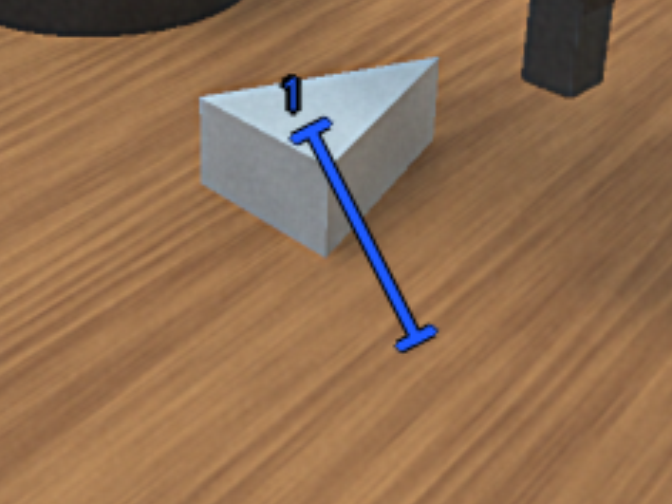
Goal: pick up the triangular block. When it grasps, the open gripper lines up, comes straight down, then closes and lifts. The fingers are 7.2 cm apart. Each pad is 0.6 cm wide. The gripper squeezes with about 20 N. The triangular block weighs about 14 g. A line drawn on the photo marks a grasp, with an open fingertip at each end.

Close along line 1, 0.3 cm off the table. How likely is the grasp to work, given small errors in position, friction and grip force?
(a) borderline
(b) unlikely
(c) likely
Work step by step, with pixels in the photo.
Open fingertips: [310, 130] and [416, 338]
Way in: clear.
The fingers overlap it by 1.6 cm from their tips.
Width at the pads: 2.5 cm
Once gripped, the pads press on it about 20° from head-on.
Weight: about 14 g
Center of mass: [323, 148], 0.3 cm horizontally from the middle of where it's gripped
The pads can hold that.
Answer: c
